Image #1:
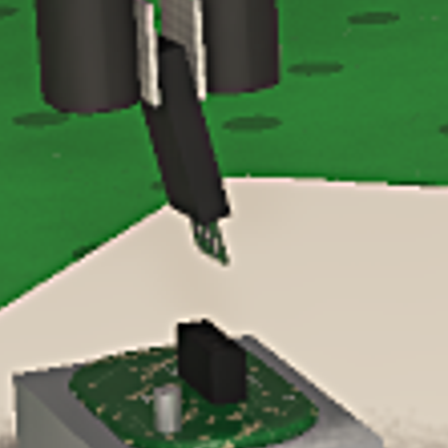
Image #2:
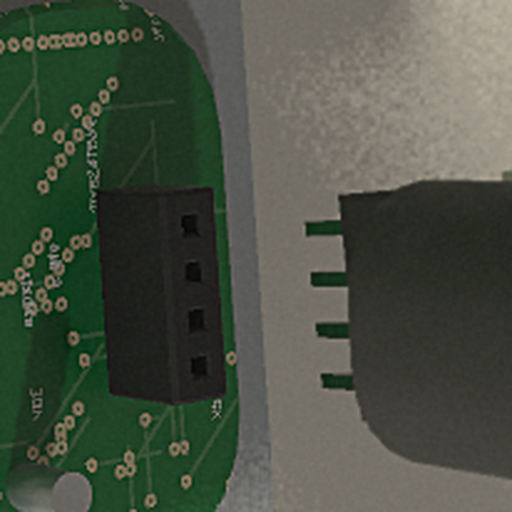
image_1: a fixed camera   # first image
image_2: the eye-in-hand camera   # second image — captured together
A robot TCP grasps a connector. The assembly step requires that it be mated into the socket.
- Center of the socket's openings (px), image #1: (209, 335)
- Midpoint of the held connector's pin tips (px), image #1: (213, 257)
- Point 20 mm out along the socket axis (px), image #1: (200, 196)
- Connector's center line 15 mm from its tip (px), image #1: (184, 154)
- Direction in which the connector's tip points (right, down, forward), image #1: [0.25, 0.94, 0.23]
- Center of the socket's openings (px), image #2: (196, 296)
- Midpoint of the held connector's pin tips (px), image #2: (320, 304)
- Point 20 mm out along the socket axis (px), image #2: (405, 316)
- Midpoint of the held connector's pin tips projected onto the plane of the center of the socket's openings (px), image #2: (210, 293)
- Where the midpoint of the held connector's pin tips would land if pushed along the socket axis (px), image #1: (218, 334)

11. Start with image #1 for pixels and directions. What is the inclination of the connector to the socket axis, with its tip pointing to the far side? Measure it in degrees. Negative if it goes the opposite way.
-2

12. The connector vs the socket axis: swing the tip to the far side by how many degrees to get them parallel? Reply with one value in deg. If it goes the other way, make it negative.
2

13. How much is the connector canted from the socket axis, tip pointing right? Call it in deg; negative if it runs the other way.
12

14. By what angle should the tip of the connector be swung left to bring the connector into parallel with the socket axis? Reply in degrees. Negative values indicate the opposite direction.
12

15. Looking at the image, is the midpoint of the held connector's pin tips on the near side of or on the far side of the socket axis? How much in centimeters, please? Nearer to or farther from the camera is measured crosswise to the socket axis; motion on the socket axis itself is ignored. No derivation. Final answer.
0.0 cm

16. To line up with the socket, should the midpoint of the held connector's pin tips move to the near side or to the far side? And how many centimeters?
0.0 cm
